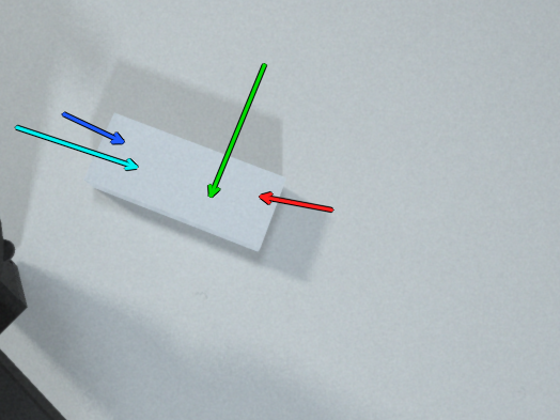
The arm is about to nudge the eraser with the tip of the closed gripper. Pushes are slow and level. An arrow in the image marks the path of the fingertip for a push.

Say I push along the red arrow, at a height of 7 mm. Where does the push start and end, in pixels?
From (331, 209) to (261, 196)

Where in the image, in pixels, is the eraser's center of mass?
(186, 182)

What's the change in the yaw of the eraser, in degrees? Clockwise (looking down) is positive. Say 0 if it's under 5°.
0
